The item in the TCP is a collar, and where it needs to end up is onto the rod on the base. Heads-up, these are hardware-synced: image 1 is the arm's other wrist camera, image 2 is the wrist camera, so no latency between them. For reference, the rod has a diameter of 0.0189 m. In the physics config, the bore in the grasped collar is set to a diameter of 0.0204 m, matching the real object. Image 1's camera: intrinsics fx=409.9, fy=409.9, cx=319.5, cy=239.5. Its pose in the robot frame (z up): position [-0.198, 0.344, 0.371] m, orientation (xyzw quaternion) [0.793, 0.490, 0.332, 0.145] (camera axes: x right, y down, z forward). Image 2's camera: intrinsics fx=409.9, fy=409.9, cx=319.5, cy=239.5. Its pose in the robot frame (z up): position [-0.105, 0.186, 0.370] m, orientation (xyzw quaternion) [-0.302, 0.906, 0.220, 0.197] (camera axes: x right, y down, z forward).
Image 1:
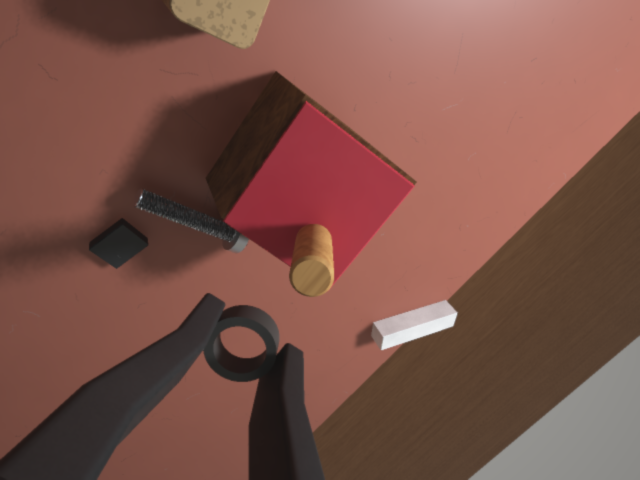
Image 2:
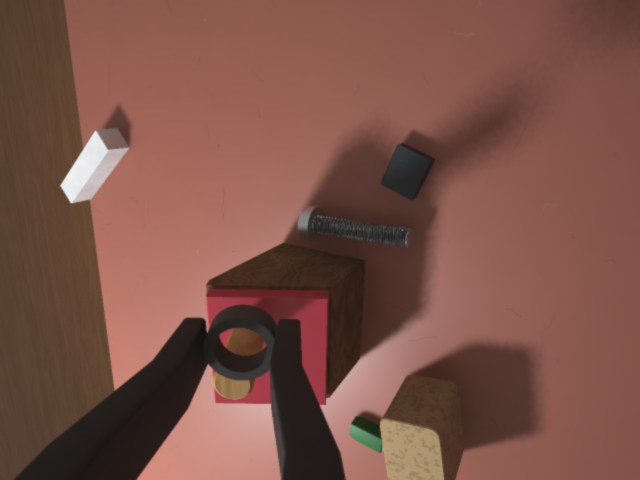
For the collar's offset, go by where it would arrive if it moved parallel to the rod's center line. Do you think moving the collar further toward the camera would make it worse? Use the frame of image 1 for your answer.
No
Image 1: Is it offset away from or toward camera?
Away
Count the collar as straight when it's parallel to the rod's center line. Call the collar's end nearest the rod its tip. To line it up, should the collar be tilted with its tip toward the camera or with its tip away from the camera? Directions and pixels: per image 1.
Tilt it 2° with its tip toward the camera.
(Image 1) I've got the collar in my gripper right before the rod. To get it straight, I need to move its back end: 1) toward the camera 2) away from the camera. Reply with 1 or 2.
2
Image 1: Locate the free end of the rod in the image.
(311, 277)
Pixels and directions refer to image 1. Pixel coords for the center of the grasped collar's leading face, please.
(245, 336)
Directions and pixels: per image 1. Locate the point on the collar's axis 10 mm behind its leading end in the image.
(240, 349)
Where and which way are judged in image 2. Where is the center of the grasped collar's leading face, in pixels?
(244, 334)
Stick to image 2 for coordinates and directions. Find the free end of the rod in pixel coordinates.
(232, 384)
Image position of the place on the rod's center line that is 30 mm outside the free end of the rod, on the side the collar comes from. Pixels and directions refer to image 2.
(216, 435)
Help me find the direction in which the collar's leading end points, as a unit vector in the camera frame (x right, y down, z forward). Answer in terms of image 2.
[-0.03, -0.35, 0.94]
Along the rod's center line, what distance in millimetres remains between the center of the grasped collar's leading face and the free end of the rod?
10.5 mm
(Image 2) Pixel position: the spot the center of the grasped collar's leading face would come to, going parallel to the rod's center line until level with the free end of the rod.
(248, 321)
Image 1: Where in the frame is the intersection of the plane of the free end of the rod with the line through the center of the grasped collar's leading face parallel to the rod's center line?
(249, 323)
